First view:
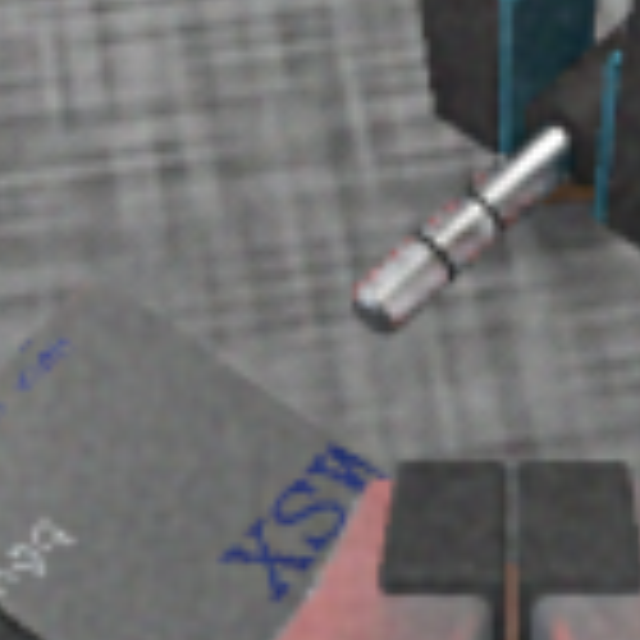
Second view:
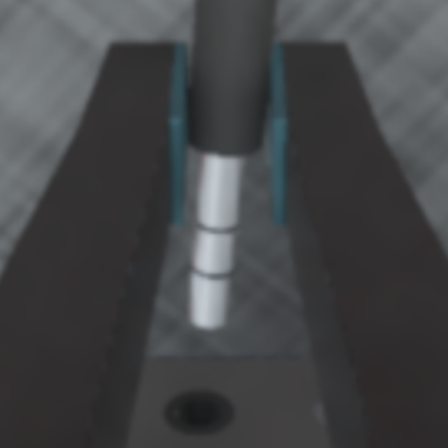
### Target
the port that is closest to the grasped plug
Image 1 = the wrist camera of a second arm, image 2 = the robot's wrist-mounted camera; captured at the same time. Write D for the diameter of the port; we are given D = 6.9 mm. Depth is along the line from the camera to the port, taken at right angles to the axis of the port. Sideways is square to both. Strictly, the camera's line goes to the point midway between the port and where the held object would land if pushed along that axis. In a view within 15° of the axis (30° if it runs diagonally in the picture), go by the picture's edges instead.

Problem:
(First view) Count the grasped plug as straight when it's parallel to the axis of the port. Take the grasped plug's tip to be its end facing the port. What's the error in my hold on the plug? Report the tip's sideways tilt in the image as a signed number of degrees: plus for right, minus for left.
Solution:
-4°

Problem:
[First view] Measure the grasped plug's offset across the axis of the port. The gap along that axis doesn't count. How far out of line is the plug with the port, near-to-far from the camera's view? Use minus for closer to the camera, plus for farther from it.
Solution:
-4 mm

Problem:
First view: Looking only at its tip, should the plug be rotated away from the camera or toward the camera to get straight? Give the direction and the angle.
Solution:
Toward the camera, 2°

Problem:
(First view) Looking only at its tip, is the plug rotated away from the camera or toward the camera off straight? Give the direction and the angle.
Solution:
Away from the camera, 2°
